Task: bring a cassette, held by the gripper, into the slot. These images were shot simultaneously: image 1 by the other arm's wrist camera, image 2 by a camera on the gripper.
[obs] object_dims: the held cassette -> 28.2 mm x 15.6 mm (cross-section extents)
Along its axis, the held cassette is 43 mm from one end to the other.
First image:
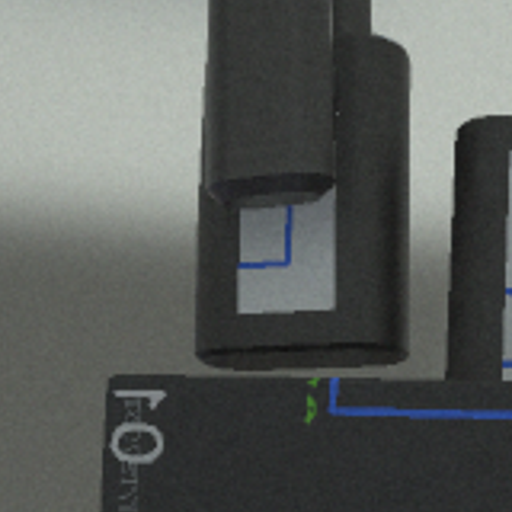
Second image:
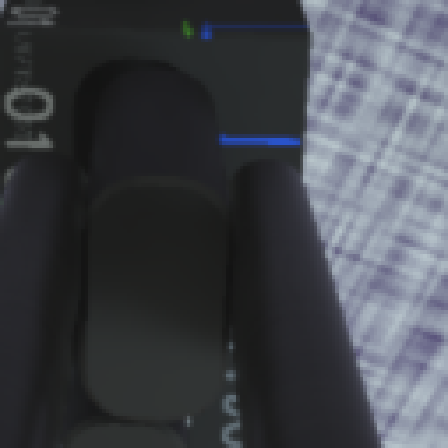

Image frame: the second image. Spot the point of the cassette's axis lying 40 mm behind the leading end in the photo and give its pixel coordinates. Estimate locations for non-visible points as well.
x=155, y=296
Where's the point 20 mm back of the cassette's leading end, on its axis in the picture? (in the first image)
x=303, y=213
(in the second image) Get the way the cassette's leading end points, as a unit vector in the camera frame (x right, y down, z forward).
[0.00, -0.27, 0.96]
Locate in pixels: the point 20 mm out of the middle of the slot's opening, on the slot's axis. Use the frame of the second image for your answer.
x=130, y=224
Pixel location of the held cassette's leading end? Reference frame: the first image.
x=301, y=360
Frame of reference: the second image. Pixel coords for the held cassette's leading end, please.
x=153, y=170
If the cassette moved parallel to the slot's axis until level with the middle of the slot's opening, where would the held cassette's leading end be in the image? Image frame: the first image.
x=299, y=396
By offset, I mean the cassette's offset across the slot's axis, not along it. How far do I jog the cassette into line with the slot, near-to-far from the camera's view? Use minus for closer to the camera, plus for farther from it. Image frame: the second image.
+1.1 mm
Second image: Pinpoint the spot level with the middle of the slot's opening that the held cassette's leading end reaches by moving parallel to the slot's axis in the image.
x=154, y=157
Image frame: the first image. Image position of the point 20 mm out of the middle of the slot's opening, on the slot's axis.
x=310, y=241
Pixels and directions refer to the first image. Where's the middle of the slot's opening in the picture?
x=301, y=394
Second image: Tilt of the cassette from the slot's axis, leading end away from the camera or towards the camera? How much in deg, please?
away, 3°
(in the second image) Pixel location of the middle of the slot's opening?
x=135, y=163
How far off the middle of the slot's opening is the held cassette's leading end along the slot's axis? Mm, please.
4.7 mm
